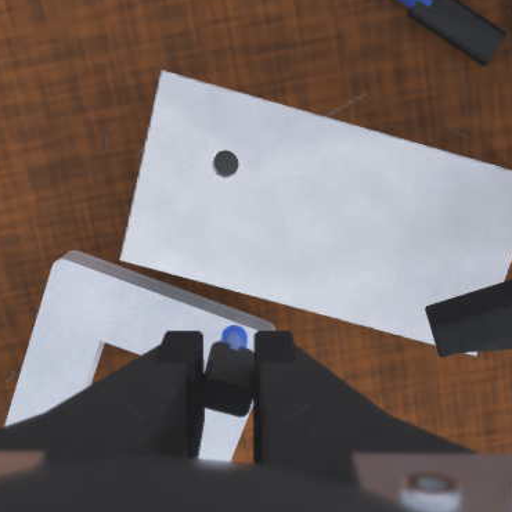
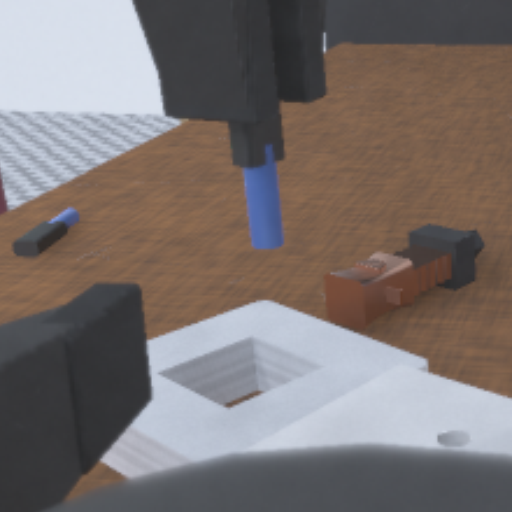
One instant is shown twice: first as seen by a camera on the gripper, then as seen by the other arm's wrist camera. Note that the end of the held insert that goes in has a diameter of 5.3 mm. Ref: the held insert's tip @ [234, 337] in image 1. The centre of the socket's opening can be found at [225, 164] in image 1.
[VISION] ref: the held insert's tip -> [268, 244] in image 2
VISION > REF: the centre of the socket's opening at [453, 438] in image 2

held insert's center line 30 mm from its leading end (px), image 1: [227, 386]
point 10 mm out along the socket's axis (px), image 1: [223, 166]
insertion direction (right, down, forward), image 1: [0.02, -0.32, 0.95]
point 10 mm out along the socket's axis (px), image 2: [452, 386]
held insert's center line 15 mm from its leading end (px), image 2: [258, 155]
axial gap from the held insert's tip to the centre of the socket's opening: 33 mm
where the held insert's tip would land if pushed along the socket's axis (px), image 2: [286, 418]
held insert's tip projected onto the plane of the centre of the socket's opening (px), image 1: [239, 301]
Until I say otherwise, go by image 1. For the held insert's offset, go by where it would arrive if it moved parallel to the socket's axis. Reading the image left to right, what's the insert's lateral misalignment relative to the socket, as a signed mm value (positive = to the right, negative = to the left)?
+3 mm
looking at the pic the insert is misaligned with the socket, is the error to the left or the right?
to the right
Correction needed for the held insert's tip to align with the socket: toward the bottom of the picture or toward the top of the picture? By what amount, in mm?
up, 31 mm
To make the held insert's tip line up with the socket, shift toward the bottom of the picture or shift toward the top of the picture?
up
